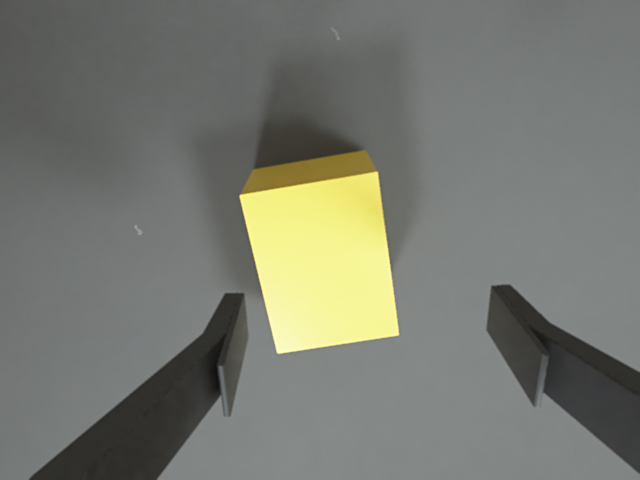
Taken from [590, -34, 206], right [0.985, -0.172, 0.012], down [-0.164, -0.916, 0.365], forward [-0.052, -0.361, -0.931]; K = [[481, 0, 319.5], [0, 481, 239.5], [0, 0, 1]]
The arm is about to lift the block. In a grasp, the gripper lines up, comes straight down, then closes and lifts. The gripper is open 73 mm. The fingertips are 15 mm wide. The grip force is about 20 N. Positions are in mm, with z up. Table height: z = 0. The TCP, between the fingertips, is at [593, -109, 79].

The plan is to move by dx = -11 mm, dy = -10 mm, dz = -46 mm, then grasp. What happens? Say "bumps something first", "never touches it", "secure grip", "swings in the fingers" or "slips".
secure grip

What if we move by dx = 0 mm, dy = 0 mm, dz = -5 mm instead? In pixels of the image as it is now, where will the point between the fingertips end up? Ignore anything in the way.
[367, 304]

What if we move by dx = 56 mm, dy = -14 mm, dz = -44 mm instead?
[501, 264]

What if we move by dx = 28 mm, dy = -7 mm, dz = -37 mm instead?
[433, 266]

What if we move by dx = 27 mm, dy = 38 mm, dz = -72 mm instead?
[402, 133]

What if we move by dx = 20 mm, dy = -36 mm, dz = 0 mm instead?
[442, 397]

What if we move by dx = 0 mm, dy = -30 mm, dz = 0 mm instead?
[380, 390]
